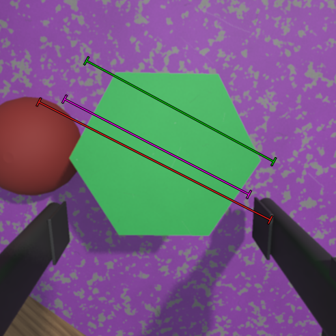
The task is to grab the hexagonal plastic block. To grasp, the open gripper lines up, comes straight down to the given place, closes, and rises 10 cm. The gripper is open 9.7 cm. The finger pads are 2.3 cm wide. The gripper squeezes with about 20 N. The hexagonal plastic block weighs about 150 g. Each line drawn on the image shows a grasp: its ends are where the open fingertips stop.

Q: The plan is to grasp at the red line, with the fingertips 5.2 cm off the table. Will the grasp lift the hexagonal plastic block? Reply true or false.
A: false
